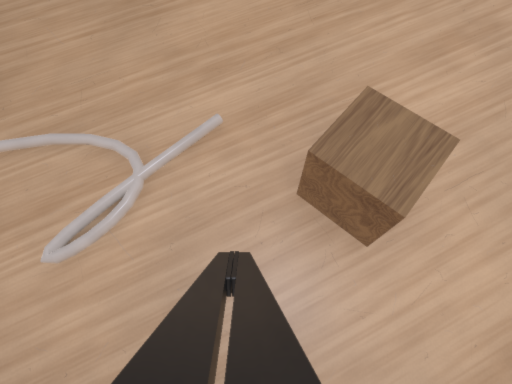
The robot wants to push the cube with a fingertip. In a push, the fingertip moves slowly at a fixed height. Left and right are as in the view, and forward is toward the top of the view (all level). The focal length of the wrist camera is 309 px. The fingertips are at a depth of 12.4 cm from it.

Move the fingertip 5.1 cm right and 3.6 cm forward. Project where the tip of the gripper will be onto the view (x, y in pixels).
(350, 177)

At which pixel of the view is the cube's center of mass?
(367, 170)

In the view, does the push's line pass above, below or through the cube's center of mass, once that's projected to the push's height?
Through it

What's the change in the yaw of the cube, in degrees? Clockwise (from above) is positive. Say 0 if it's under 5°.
0
